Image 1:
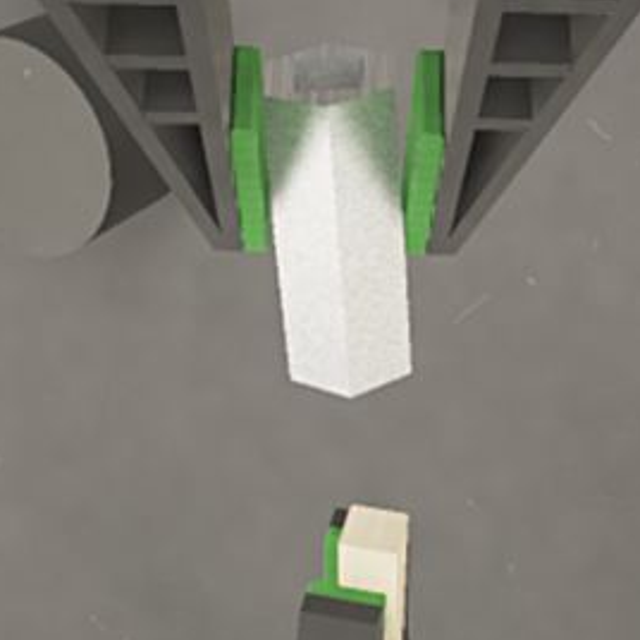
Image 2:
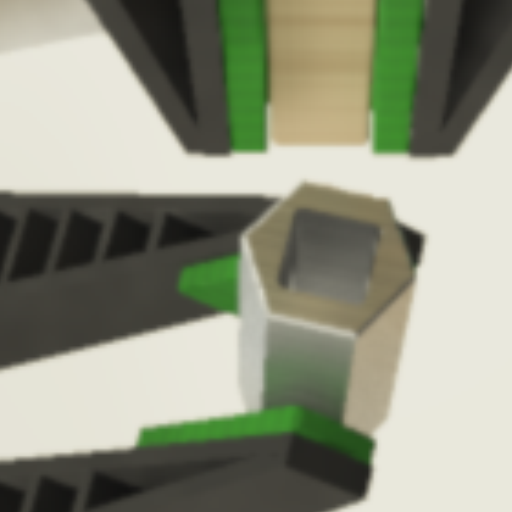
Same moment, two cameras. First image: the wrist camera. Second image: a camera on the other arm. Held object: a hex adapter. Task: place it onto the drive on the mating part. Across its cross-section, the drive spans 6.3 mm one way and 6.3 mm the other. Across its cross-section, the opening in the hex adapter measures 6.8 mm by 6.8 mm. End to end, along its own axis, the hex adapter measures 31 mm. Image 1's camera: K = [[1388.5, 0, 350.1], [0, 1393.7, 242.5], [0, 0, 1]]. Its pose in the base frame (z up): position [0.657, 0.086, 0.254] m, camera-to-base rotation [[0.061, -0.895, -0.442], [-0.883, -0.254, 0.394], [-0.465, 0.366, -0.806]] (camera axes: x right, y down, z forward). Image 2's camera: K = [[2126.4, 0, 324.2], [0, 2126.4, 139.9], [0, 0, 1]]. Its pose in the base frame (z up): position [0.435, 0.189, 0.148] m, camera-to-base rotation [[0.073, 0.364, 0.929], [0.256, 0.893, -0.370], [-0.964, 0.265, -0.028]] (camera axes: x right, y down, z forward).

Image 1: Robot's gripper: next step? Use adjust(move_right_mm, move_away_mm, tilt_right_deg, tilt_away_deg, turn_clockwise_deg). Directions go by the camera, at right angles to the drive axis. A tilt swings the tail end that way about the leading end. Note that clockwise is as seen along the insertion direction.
adjust(3.0, -1.4, 5, 1, 13)
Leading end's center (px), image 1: (351, 357)
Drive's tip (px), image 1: (374, 529)
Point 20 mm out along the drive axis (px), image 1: (380, 376)
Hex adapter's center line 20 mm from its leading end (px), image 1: (336, 182)
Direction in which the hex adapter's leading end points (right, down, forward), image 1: [0.07, 0.85, 0.52]
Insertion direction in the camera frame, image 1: [-0.02, 0.86, 0.51]
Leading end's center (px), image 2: (329, 255)
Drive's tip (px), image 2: (320, 101)
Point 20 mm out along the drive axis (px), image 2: (319, 209)
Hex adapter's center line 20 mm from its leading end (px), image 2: (317, 354)
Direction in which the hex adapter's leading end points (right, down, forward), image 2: [0.05, -0.46, -0.89]
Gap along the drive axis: 2.12 cm
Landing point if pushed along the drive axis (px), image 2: (331, 146)
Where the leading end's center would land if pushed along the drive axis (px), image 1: (346, 519)
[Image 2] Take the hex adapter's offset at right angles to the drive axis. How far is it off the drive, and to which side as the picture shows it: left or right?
0.8 mm to the right
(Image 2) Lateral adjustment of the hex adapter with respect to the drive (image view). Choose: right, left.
Left
